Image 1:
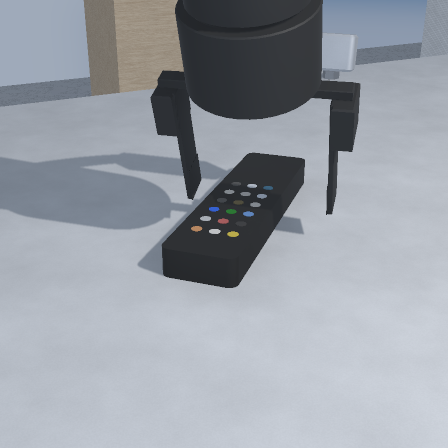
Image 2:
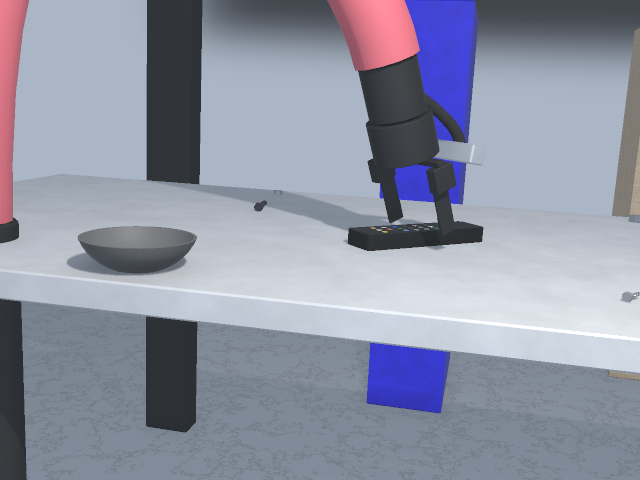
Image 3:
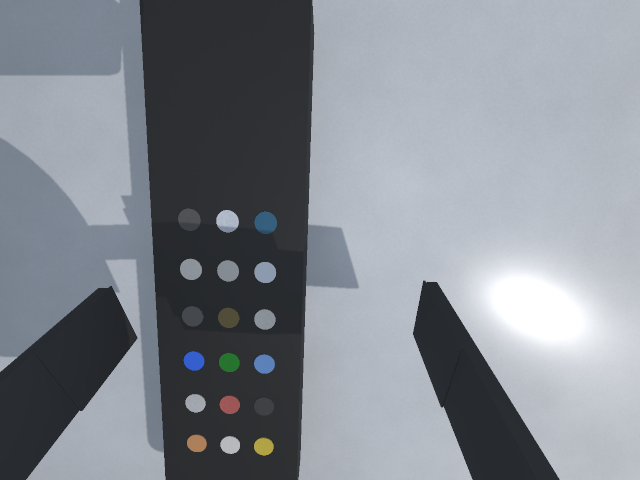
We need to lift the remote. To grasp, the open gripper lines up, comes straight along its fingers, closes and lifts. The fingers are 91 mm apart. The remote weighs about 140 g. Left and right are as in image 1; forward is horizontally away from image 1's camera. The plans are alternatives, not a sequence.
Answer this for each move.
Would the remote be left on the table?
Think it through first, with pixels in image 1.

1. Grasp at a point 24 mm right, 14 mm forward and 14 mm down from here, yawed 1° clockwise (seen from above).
Open fingertips: (232, 200) and (359, 215)
Their height above the table: 10 mm
Way in: a finger hits the remote at (226, 195).
Answer: Yes.

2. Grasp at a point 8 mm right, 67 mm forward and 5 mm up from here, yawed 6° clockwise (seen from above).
Open fingertips: (212, 149) and (325, 164)
Their height above the table: 29 mm
Way in: clear.
Between the pads: nothing. They close 6 mm short of it.
Answer: Yes.

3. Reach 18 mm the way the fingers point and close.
Open fingertips: (200, 208) and (328, 223)
Their height above the table: 7 mm
Way in: clear.
The fingers overlap it by 17 mm from their tips.
Width at the pads: 48 mm
Once gripped, the pads press on it head-on.
Weight: about 140 g
Center of mass: (243, 208)
The pads can hold that.
Answer: No.

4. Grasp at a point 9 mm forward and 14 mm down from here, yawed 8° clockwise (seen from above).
Open fingertips: (201, 199) and (323, 220)
Their height above the table: 10 mm
Way in: clear.
The fingers overlap it by 14 mm from their tips.
Width at the pads: 47 mm
Once gripped, the pads press on it head-on.
Weight: about 140 g
Center of mass: (243, 208)
The pads can hold that.
Answer: No.

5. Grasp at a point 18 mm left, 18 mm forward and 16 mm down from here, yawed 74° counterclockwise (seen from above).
Open fingertips: (199, 231) and (264, 187)
Their height above the table: 8 mm
Way in: a finger hits the remote at (219, 221).
Answer: Yes.

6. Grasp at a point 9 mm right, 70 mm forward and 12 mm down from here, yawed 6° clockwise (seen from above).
Open fingertips: (214, 167) and (325, 183)
Their height above the table: 12 mm
Way in: clear.
The fingers overlap it by 11 mm from their tips.
Width at the pads: 48 mm
Once gripped, the pads press on it head-on.
Weight: about 140 g
Center of mass: (243, 208)
The pads can hold that.
Answer: No.

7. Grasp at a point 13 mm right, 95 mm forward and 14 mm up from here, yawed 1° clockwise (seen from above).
Open fingertips: (218, 129) and (329, 139)
Their height above the table: 38 mm
Way in: clear.
Between the pads: nothing. They close 16 mm short of it.
Answer: Yes.
